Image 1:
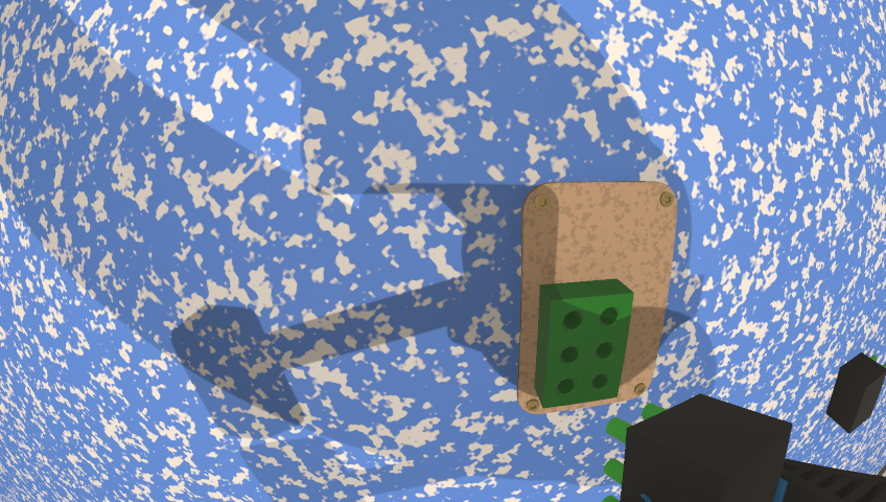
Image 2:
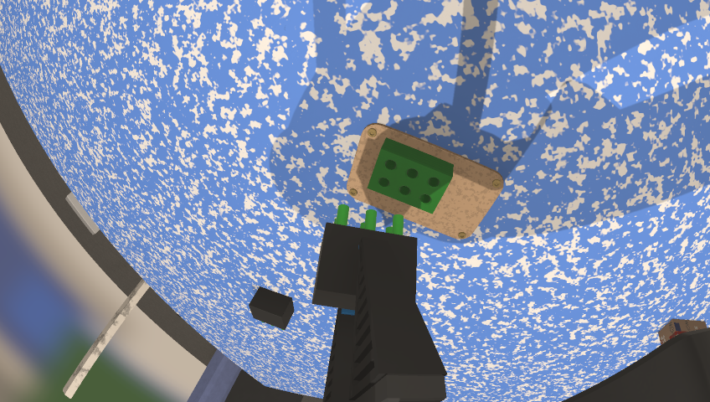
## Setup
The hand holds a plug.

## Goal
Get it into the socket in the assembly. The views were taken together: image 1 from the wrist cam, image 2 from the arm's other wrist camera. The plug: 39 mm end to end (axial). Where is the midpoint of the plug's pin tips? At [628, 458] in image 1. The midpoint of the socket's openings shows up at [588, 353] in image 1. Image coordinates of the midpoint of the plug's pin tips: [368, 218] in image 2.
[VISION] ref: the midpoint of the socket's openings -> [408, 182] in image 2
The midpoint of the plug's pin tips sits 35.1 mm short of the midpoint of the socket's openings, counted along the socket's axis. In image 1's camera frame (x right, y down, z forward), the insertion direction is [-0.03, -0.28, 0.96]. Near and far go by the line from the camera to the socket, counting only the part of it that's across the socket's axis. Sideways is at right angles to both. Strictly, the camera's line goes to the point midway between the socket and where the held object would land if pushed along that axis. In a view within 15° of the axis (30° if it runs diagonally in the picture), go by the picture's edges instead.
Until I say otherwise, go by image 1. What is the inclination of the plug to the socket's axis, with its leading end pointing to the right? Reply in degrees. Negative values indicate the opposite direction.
-21

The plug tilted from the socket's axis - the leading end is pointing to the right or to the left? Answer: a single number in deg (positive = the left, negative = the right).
21

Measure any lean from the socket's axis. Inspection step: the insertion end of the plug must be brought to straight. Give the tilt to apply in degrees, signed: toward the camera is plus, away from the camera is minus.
4°

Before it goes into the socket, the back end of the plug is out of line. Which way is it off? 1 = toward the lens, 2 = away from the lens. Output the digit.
1

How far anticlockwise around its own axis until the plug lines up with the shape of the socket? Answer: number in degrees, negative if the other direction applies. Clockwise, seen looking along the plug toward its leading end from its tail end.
0

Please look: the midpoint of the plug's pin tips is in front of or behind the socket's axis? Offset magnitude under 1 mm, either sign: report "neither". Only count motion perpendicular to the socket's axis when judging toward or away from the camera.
Behind

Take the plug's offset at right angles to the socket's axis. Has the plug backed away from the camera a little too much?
Yes
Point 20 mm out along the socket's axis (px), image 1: [612, 389]
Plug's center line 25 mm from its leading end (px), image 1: [698, 499]
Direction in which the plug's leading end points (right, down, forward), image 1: [-0.29, -0.01, 0.96]
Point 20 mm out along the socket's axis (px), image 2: [401, 206]
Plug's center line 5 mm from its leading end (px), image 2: [367, 228]
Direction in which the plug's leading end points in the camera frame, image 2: [0.10, -0.85, 0.52]
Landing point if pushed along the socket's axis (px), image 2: [385, 175]
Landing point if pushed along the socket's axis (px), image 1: [586, 385]

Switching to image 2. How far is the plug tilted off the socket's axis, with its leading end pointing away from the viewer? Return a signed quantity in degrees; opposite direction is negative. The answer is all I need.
-17

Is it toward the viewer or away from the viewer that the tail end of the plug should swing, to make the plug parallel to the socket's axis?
Toward
